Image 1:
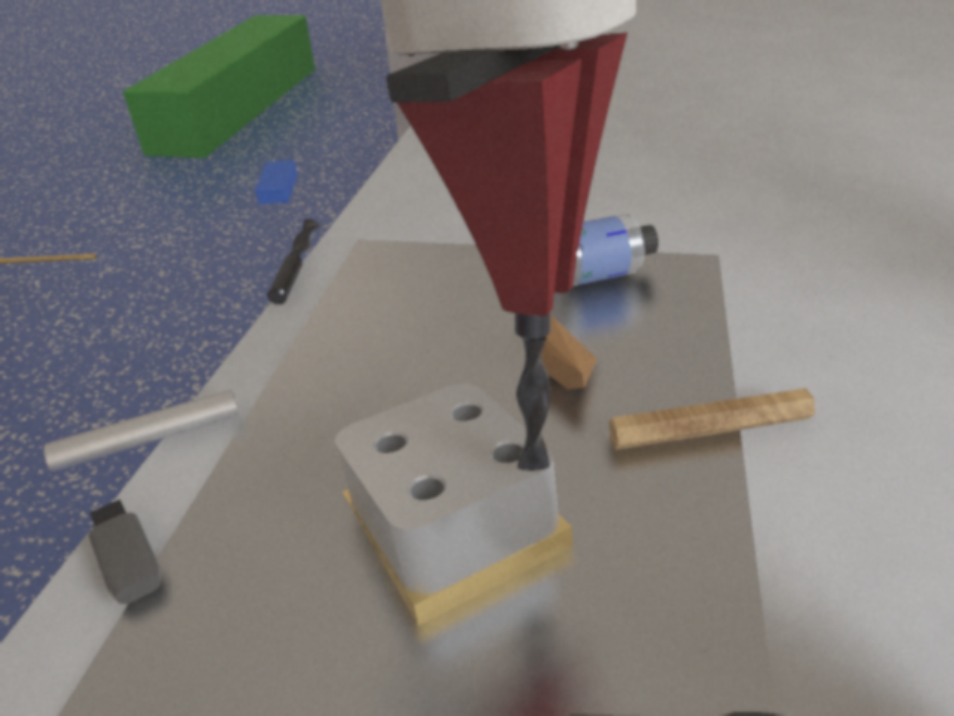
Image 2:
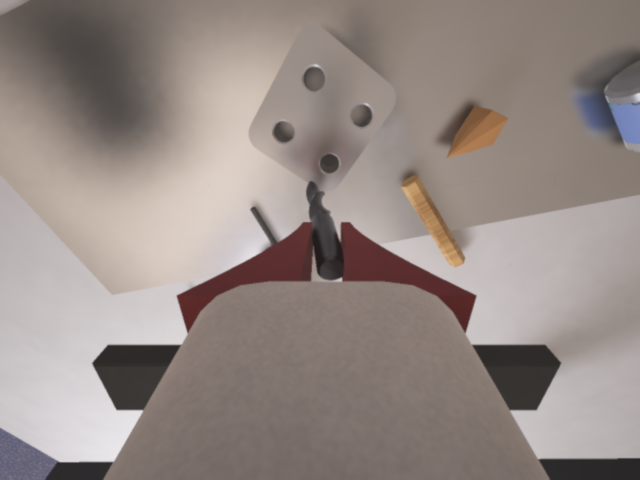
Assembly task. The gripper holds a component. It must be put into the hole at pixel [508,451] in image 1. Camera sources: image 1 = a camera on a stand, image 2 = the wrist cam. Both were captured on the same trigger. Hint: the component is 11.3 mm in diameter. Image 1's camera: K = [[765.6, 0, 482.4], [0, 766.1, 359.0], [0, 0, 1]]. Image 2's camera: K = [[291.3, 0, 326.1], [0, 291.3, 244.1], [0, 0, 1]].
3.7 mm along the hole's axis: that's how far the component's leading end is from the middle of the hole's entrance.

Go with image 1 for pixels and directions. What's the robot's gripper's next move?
Swing the component's tail end 5° left and 4° toward the camera, pivoting on its leading end. Move the component 7.9 mm left and 15.3 mm away from the camera. Then push it straight in.
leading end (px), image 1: [533, 466]
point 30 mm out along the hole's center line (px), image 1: [499, 380]
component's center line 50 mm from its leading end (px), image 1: [532, 331]
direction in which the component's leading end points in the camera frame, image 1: [0.03, 0.90, 0.43]
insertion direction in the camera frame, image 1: [0.12, 0.86, 0.50]
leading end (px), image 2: [314, 188]
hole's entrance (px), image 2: [329, 164]
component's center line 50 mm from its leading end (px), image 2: [322, 223]
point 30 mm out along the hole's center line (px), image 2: [330, 176]
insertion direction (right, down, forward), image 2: [0.00, -0.46, 0.89]
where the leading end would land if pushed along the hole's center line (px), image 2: [314, 187]
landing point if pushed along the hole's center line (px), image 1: [534, 475]
